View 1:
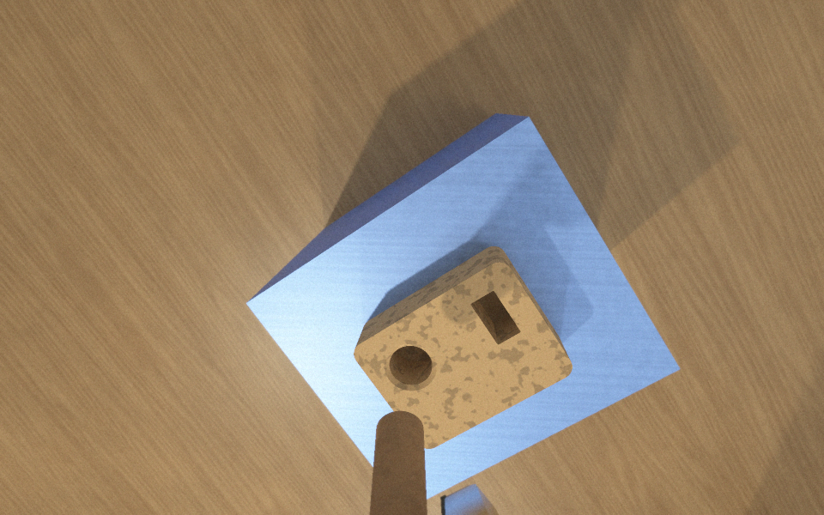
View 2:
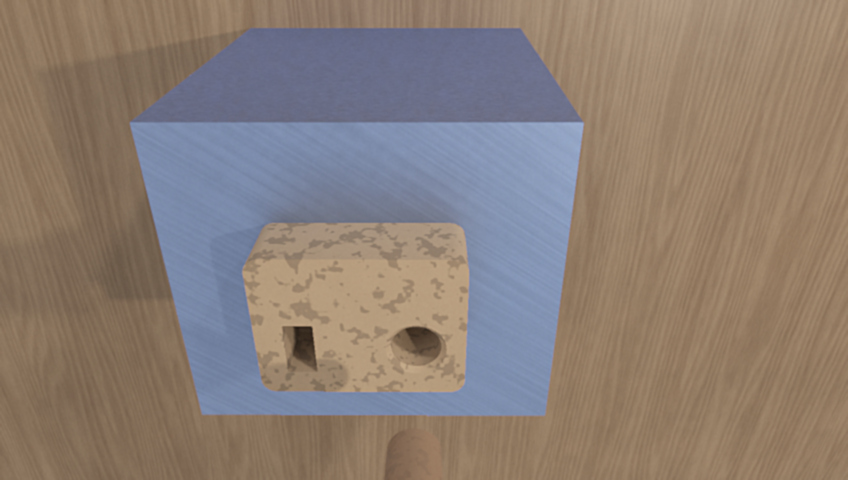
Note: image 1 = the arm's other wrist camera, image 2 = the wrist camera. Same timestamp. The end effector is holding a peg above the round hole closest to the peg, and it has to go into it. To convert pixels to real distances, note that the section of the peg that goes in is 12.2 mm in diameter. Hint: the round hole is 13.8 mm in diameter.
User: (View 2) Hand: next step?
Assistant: Swing the peg's tail end 9 degrees away from the viewer, pivoting on its leading end. Then push it straight in.
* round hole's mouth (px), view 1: (410, 367)
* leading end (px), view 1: (399, 430)
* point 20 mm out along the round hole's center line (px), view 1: (405, 400)
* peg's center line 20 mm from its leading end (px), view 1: (398, 492)
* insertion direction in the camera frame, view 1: [0.07, -0.27, 0.96]
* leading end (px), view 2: (414, 450)
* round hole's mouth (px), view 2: (416, 349)
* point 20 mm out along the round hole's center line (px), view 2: (414, 403)
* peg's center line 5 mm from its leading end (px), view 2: (413, 466)
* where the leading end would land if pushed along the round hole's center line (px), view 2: (416, 350)
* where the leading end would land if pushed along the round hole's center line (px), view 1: (409, 367)
